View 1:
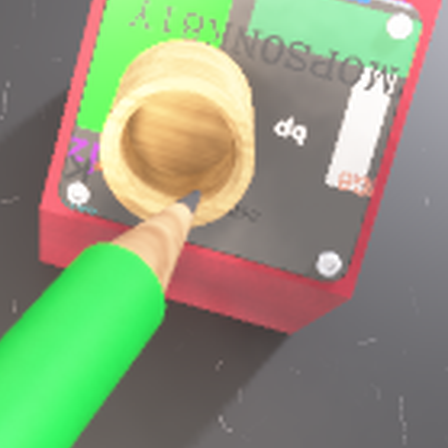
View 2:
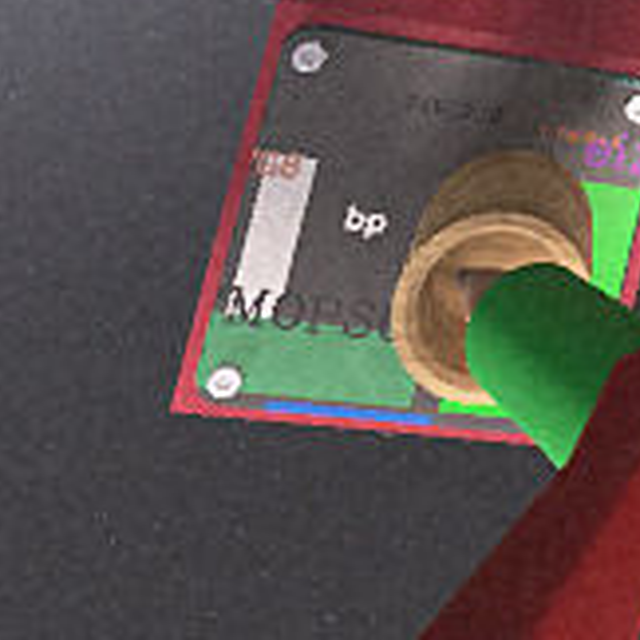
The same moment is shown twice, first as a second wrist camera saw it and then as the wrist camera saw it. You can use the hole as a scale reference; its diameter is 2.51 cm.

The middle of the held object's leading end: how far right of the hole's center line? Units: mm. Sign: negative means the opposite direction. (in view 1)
+5.2
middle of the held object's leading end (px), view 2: [462, 274]
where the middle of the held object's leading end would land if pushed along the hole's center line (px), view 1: [197, 189]
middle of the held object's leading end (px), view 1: [197, 193]
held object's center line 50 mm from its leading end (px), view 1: [85, 330]
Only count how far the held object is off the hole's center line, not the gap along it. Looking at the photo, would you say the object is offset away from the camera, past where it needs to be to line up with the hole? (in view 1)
Yes
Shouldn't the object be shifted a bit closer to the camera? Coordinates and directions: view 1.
Yes
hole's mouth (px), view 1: [176, 154]
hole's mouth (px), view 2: [492, 308]
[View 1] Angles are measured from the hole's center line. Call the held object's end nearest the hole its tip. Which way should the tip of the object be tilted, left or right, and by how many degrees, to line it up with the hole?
Left, 19.7 degrees
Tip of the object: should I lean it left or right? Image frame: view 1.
Left.
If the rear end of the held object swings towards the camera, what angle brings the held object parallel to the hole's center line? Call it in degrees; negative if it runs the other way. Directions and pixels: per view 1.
+9.7
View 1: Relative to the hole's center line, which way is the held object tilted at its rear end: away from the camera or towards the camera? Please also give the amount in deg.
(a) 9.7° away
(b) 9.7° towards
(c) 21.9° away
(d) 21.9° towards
a
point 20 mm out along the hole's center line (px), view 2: [480, 364]
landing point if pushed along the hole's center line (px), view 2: [463, 267]
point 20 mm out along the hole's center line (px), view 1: [171, 190]
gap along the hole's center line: 2.7 mm
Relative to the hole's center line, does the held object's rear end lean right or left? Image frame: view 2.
right
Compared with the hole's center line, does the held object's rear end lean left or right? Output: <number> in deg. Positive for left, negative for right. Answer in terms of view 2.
-18.2
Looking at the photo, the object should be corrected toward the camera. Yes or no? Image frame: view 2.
No
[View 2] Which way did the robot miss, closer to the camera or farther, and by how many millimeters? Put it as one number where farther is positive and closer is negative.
-6.2 mm
